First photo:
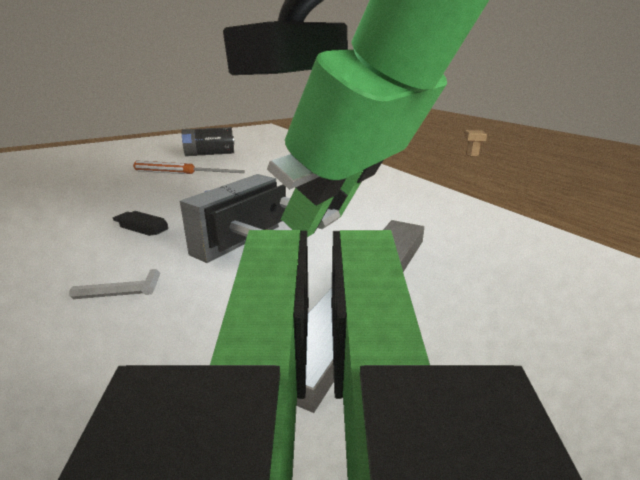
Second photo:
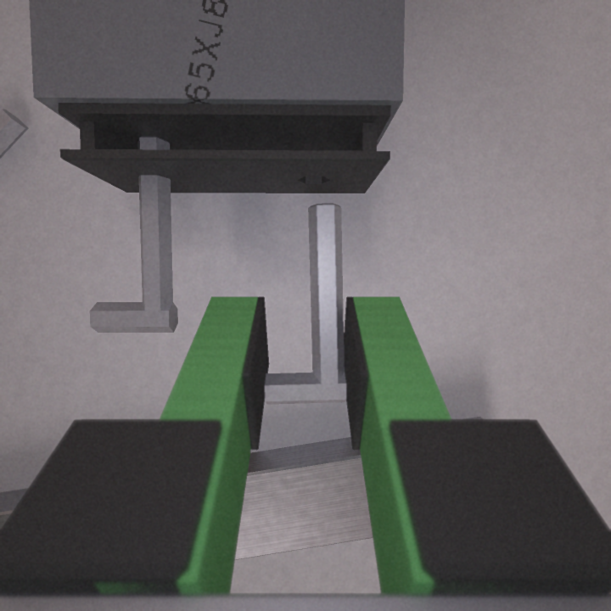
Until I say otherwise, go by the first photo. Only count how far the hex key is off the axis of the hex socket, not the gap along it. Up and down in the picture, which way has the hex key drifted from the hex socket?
Up
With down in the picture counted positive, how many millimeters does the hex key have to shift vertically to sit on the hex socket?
6.3 mm
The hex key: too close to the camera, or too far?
Too close
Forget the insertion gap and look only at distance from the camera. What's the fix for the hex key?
Move it away from the camera.
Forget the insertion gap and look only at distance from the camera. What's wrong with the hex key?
Too close to the camera.
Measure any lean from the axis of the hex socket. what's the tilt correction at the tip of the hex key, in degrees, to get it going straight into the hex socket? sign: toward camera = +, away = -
-2°
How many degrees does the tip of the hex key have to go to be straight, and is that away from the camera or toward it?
2°, away from the camera
